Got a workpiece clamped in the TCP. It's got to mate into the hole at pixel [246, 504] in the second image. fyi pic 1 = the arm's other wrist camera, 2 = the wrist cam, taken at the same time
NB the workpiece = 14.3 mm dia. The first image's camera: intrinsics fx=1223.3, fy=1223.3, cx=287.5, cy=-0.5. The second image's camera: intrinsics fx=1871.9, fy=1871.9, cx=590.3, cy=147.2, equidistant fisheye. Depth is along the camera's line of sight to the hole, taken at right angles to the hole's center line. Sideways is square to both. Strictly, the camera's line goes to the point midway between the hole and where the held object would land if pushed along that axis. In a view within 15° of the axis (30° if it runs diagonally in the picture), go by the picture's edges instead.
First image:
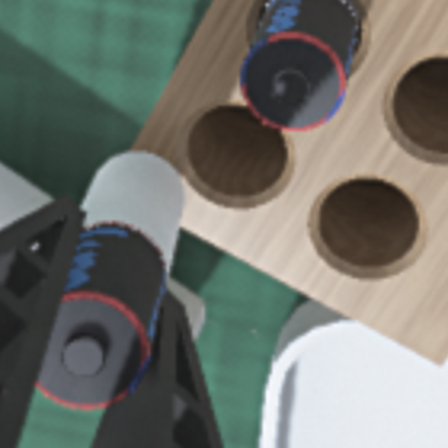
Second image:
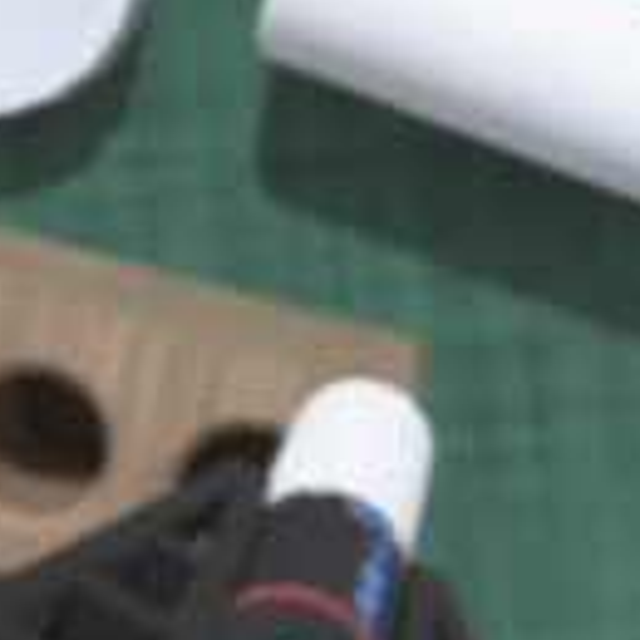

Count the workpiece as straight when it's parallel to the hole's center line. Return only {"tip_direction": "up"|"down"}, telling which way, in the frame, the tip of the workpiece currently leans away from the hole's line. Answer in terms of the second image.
{"tip_direction": "up"}

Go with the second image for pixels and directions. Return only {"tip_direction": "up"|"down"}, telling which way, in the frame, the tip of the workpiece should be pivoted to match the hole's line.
{"tip_direction": "down"}

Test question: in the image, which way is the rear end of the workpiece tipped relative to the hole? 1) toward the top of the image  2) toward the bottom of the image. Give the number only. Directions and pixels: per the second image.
2

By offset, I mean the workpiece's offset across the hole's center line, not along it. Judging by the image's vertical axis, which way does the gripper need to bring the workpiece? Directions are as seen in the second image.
Down

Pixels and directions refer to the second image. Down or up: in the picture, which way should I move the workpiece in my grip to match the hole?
down

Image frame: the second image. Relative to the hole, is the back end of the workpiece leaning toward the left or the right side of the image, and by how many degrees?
Toward the left side, 5.1 degrees

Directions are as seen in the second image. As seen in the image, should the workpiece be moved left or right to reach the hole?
Left
